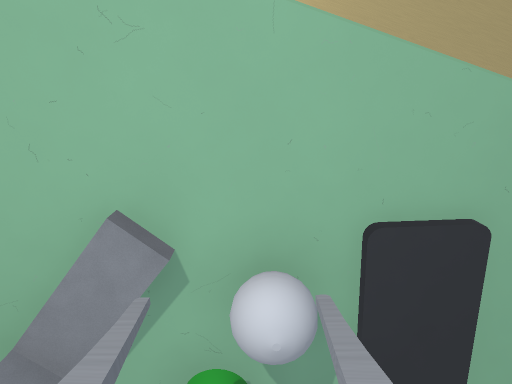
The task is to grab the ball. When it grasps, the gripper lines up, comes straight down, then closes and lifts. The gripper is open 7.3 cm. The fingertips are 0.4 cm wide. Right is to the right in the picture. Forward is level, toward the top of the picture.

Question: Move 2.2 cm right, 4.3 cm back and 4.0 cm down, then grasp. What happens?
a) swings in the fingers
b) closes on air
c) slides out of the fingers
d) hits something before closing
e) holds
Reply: e

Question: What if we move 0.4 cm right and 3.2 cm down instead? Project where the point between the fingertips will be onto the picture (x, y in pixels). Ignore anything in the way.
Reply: (243, 264)

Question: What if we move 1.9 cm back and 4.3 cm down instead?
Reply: (237, 284)

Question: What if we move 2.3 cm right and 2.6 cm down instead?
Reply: (281, 270)
